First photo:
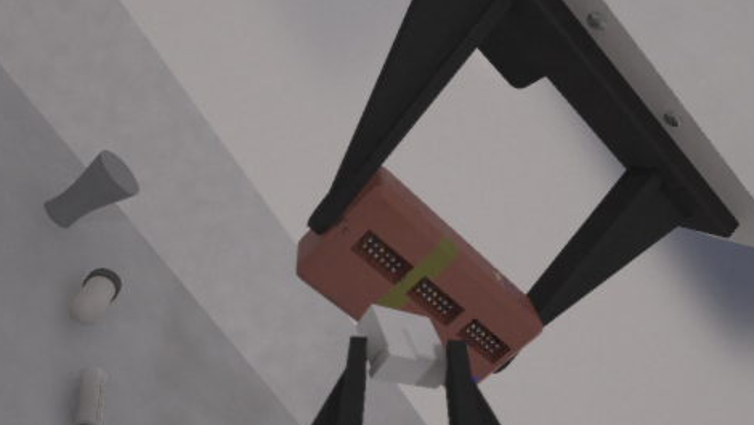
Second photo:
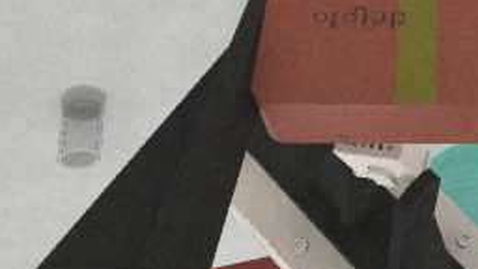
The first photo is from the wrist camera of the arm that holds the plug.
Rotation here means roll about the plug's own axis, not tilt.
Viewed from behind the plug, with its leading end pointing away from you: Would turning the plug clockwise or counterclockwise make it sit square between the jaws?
Counterclockwise
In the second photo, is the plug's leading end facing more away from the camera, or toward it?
Toward
